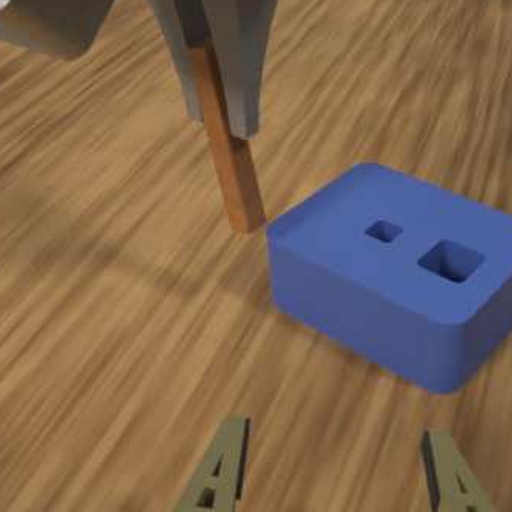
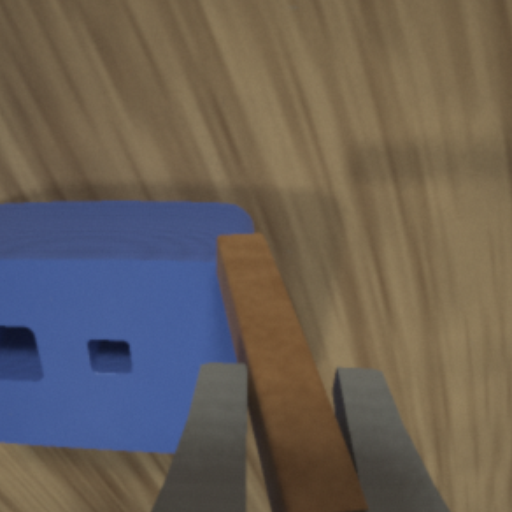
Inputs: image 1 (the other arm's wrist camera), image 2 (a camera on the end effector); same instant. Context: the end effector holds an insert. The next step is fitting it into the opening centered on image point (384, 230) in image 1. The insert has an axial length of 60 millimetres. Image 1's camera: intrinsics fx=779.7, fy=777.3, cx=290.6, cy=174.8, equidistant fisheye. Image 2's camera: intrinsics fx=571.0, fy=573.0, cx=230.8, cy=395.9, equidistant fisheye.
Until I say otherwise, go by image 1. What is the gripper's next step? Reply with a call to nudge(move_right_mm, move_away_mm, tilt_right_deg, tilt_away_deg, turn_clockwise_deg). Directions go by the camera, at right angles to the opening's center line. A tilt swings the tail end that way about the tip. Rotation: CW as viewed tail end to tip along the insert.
nudge(42.8, 4.7, 7, -6, 1)
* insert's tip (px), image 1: [248, 225]
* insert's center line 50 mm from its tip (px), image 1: [213, 75]
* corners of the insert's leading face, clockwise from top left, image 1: [229, 229], [248, 216], [268, 221], [248, 235]
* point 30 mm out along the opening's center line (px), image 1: [385, 150]
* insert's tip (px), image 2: [240, 255]
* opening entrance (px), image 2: [109, 357]
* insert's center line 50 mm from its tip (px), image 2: [304, 467]
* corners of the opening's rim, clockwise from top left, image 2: [86, 339], [129, 341], [132, 374], [91, 373]
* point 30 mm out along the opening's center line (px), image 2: [82, 456]
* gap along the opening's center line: 8 mm
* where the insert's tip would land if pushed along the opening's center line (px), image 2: [240, 235]
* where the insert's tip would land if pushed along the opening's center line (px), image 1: [250, 245]

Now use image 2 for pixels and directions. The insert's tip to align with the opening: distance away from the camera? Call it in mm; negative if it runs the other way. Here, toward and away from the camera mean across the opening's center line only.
37

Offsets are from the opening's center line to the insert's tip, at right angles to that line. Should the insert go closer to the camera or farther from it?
Farther
